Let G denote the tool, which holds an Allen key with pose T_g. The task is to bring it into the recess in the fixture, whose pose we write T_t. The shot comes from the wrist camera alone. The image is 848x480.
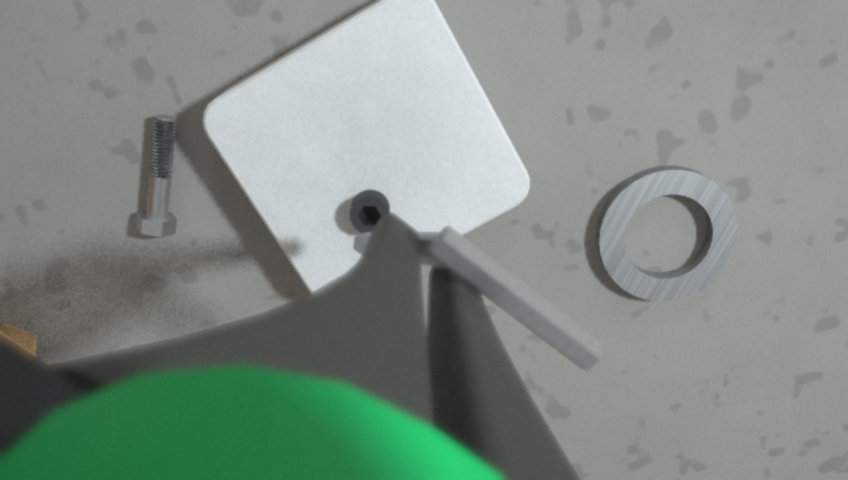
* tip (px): (363, 244)
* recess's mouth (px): (369, 215)
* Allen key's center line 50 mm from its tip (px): (411, 247)
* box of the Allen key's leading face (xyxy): [353, 233, 373, 254]
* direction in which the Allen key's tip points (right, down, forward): [-0.23, -0.01, 0.97]
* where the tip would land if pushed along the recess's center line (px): (367, 216)

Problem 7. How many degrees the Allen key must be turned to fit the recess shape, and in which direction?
22° clockwise

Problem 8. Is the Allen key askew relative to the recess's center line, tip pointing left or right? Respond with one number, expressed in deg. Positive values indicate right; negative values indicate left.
-10

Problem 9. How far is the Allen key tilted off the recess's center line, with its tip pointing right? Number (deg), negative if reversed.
-10

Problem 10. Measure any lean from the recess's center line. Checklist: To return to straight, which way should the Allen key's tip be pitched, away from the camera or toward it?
The tip should be pitched 20° toward the camera.

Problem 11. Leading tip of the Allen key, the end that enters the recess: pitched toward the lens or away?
Away
